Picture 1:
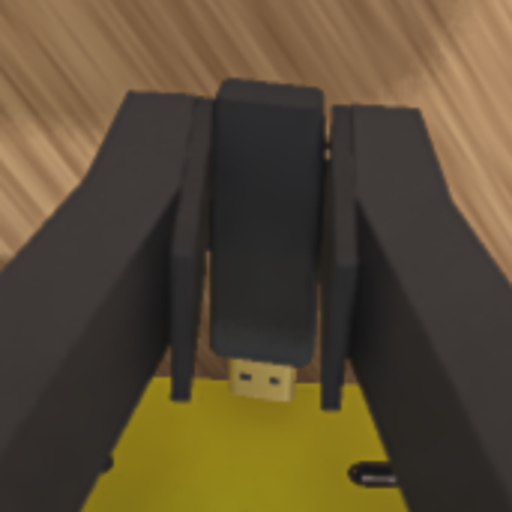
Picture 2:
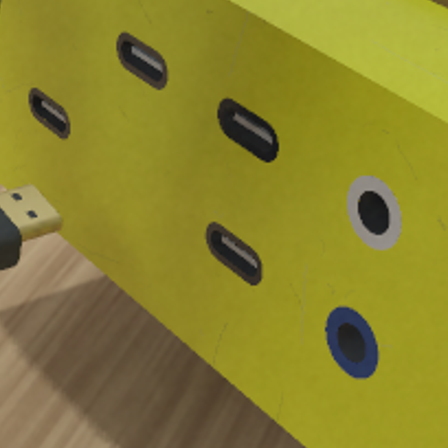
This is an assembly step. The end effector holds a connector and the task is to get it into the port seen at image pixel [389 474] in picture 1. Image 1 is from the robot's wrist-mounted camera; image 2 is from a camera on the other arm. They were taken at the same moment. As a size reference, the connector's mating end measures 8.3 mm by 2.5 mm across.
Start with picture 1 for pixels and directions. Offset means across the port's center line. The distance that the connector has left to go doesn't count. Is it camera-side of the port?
No.
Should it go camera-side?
Yes.
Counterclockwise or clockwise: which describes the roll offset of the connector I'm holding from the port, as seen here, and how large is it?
Clockwise, 10°.
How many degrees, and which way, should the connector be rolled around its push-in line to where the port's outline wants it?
10° counterclockwise.
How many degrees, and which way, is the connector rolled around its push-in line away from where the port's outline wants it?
10° clockwise.
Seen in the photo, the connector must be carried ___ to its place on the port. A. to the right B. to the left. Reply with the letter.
A
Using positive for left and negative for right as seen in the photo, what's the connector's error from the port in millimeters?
+16.6 mm
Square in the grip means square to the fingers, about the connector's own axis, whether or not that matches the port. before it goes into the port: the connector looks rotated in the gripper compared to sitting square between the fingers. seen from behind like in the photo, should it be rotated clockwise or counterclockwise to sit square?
counterclockwise
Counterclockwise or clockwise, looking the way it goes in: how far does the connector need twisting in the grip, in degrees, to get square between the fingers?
counterclockwise, 10 degrees
